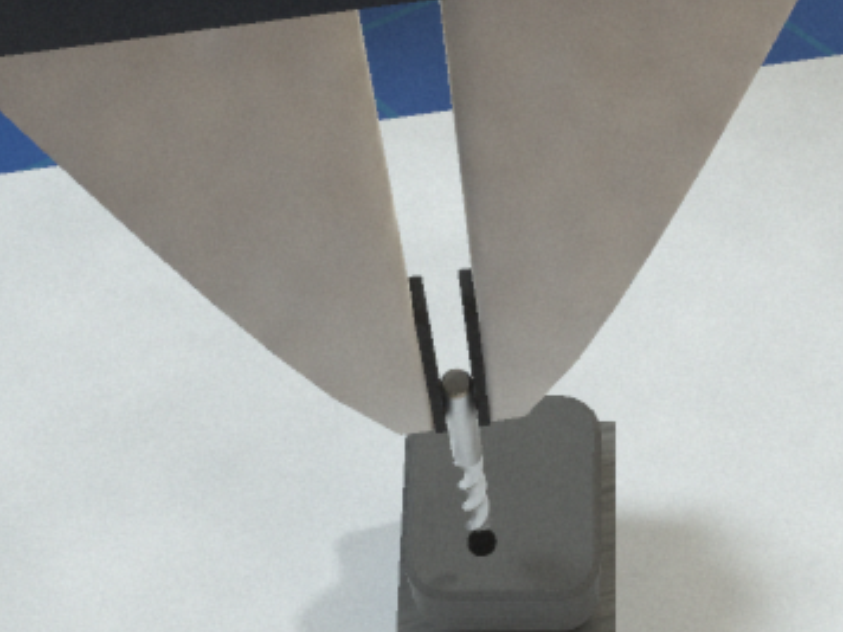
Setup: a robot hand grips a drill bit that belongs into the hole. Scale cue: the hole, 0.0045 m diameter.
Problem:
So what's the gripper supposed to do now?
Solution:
It's lined up and straight, so push it straight in.
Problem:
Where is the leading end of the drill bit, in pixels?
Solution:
[478, 525]
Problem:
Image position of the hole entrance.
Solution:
[481, 542]
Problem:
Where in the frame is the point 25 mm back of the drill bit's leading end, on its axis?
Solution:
[470, 471]
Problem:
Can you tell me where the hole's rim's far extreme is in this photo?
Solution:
[479, 527]
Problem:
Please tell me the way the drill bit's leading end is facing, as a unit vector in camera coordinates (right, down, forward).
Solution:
[-0.02, 0.43, 0.90]
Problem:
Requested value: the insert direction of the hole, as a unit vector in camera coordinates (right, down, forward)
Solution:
[-0.02, 0.43, 0.90]
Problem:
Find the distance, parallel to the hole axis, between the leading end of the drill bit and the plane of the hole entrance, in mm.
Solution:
8.9 mm
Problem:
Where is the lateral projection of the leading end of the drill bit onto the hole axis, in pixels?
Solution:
[479, 524]
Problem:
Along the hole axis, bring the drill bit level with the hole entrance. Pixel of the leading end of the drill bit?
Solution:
[481, 542]
